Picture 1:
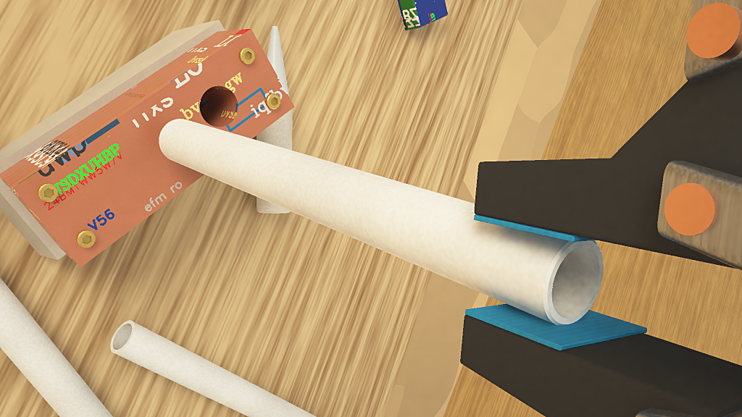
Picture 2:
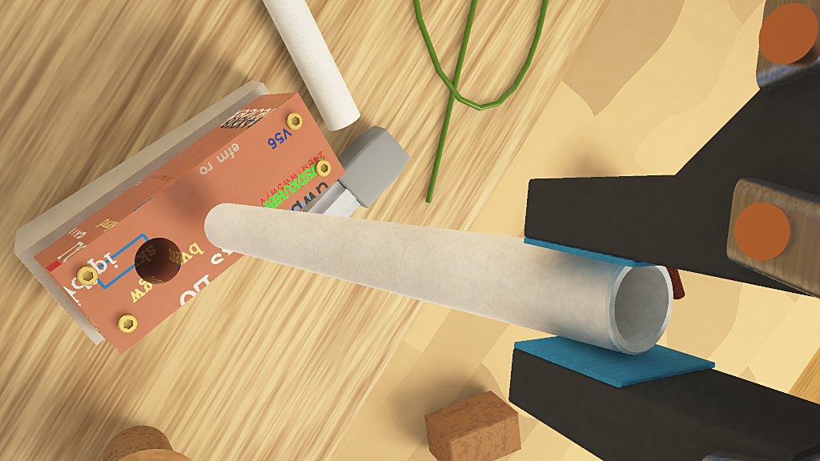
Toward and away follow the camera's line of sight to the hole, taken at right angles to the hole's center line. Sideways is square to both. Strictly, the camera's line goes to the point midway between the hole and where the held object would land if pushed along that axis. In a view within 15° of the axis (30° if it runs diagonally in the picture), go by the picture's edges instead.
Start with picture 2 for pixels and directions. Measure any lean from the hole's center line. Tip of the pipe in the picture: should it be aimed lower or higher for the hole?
higher
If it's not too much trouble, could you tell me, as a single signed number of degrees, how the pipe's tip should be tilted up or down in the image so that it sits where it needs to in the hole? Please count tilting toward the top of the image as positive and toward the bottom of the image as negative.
+2°
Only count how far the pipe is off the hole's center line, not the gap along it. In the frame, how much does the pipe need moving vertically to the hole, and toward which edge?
13.9 mm, toward the bottom edge
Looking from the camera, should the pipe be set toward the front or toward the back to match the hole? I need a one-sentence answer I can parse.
It should be set toward the front.
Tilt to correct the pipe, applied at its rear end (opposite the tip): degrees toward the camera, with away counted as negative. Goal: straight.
-2°
